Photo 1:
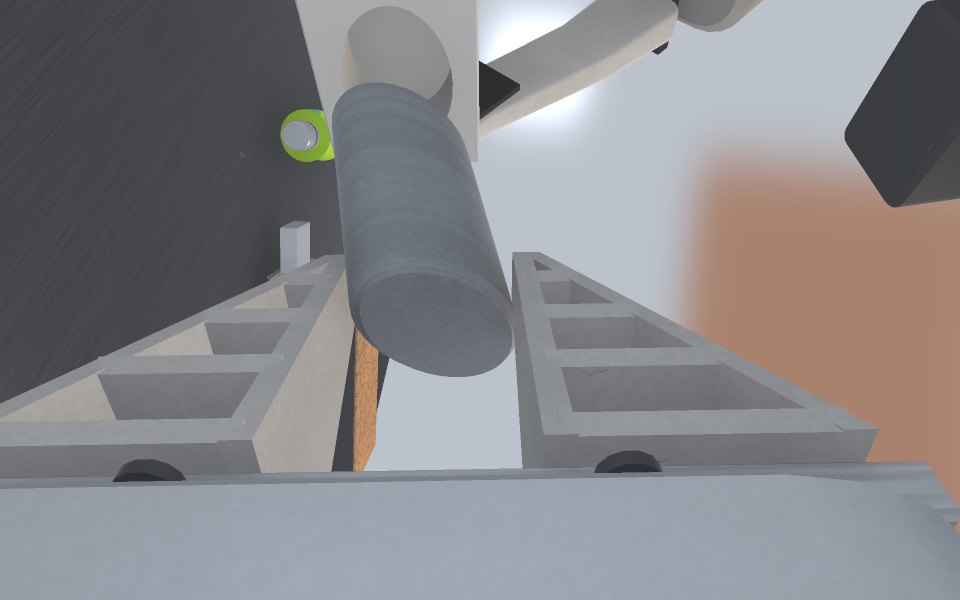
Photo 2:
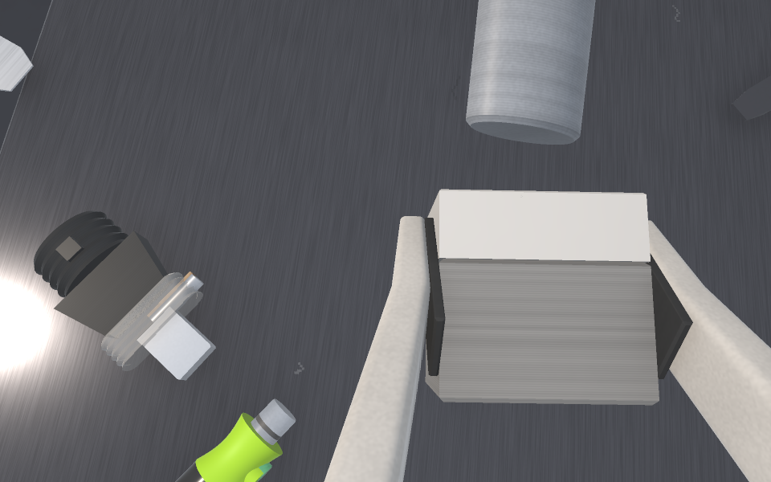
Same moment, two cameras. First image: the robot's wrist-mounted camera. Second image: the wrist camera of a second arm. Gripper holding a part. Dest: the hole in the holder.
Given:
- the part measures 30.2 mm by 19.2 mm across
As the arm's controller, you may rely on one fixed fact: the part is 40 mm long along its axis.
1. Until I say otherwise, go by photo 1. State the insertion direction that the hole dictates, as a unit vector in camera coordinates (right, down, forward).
[-0.02, -0.83, 0.56]
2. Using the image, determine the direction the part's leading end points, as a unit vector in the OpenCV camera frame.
[-0.20, -0.76, 0.62]
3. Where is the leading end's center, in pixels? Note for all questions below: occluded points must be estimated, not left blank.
x=403, y=146
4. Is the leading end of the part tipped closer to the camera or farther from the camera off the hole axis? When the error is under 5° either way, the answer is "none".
farther
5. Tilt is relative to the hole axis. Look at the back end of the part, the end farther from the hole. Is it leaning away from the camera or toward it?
Toward it
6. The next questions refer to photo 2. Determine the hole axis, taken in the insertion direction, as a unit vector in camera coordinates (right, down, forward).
[-0.02, 0.99, -0.16]
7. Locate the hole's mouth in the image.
x=522, y=207
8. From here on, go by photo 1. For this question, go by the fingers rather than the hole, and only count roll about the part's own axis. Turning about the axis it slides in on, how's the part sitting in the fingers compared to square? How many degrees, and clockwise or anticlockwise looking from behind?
30 degrees anticlockwise
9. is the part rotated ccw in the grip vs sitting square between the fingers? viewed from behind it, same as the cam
yes
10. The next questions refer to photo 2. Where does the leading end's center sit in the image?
x=523, y=134
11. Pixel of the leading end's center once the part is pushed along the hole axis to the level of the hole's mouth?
x=525, y=205
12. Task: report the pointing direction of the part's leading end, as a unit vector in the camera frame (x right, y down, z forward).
[-0.10, 0.99, 0.02]
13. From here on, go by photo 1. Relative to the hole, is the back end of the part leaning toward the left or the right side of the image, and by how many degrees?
Toward the right side, 10 degrees
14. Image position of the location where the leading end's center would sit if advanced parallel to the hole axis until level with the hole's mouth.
x=408, y=83
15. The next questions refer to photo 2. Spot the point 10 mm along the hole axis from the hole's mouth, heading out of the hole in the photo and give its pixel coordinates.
x=521, y=164
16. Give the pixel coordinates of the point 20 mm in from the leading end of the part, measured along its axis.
x=533, y=46
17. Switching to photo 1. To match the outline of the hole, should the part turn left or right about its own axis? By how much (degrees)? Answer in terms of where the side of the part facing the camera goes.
30° right
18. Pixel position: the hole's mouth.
x=397, y=83
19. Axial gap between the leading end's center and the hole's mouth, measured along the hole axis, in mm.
17 mm
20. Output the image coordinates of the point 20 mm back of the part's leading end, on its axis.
x=420, y=227
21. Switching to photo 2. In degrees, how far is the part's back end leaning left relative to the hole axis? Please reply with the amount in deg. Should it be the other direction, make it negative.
-8
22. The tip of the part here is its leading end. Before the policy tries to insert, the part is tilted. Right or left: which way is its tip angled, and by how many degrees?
Left, 8 degrees
